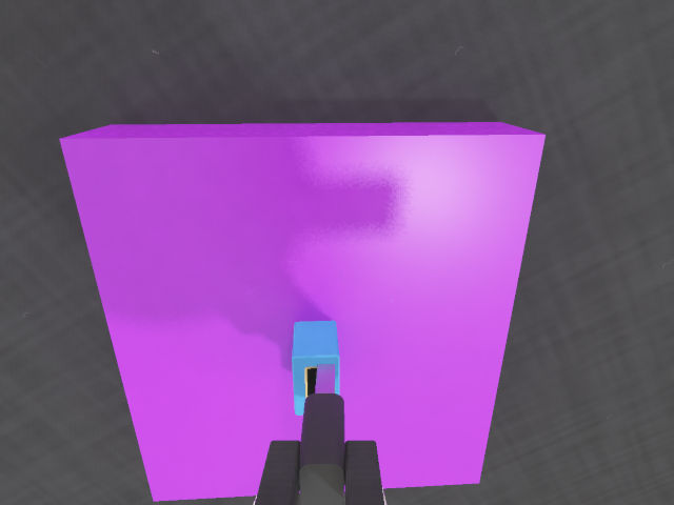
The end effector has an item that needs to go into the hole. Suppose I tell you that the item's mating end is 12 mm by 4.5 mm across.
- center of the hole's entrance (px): [316, 387]
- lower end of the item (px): [326, 382]
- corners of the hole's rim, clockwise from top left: [306, 368], [325, 367], [325, 404], [308, 405]
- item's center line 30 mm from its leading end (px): [321, 487]
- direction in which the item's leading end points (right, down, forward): [0.00, -0.40, 0.92]
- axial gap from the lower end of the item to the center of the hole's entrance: 0.3 mm
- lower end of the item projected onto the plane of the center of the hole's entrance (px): [326, 381]
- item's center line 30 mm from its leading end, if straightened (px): [331, 487]
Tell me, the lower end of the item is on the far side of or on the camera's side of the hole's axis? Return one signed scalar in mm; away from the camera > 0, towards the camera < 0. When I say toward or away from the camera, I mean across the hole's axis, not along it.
-1.7
